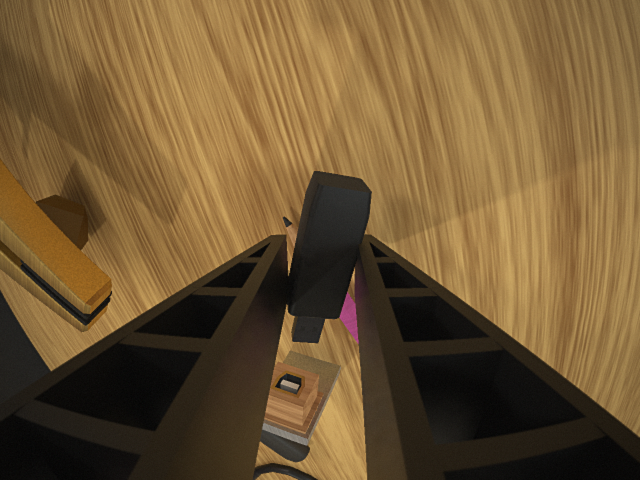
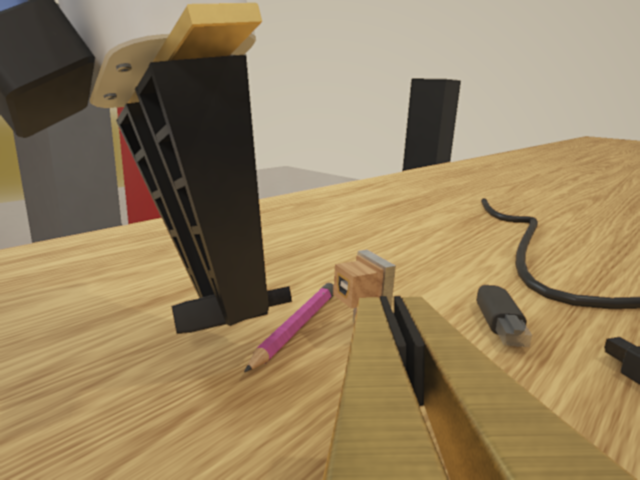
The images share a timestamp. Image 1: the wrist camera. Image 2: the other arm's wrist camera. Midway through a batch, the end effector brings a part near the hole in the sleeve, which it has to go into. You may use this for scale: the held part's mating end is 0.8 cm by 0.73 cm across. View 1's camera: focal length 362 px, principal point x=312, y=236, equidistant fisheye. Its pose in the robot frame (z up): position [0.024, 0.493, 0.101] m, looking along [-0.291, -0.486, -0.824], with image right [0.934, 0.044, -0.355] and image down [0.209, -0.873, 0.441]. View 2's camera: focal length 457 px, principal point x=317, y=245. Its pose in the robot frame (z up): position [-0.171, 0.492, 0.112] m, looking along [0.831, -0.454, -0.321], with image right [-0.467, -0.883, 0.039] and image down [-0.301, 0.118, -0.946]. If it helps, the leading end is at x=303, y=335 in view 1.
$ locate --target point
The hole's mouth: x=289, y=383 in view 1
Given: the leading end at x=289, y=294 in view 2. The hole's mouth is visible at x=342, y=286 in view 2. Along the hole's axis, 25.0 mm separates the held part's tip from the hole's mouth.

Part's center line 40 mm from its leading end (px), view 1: x=333, y=216
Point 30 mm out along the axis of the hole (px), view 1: x=290, y=322
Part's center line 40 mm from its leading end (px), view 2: x=197, y=314
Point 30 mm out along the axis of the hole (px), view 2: x=282, y=297
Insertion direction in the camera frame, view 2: [0.88, -0.12, 0.45]
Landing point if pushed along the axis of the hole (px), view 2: x=338, y=285
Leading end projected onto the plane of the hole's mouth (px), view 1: x=301, y=384
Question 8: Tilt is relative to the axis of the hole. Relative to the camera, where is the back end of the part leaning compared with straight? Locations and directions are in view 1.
Away from the camera
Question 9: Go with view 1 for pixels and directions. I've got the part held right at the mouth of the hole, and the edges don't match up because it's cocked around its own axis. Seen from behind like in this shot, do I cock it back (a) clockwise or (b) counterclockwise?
a
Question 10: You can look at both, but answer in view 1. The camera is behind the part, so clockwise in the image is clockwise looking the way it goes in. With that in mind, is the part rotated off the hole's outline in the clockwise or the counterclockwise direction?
It's rotated off in the counterclockwise direction.
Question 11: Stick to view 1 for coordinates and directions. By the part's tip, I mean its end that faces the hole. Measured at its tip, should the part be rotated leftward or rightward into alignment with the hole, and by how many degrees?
Rightward, 9°
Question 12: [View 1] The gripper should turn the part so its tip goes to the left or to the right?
So the tip goes to the right.
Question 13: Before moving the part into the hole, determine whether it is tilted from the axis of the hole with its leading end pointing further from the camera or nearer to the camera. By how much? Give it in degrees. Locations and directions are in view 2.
Nearer, 9 degrees
